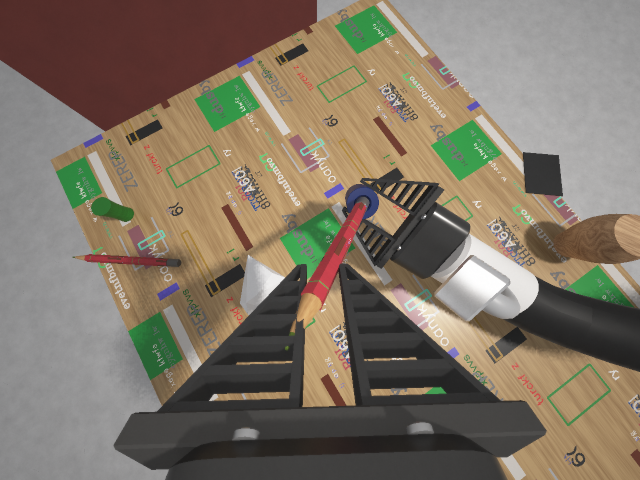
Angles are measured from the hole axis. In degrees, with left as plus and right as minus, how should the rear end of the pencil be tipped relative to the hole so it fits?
-15°

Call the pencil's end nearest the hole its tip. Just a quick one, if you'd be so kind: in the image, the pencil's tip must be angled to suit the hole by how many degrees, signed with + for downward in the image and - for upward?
+11°

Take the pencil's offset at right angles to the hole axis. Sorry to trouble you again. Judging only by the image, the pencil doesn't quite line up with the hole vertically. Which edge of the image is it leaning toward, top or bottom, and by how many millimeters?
Top, 1.6 mm
